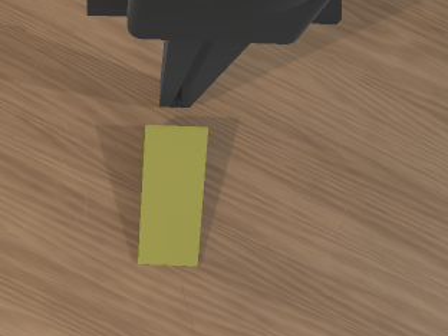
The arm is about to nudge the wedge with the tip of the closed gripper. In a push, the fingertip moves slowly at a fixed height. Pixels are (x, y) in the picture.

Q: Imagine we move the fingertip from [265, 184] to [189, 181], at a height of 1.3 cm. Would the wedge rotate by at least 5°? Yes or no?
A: No
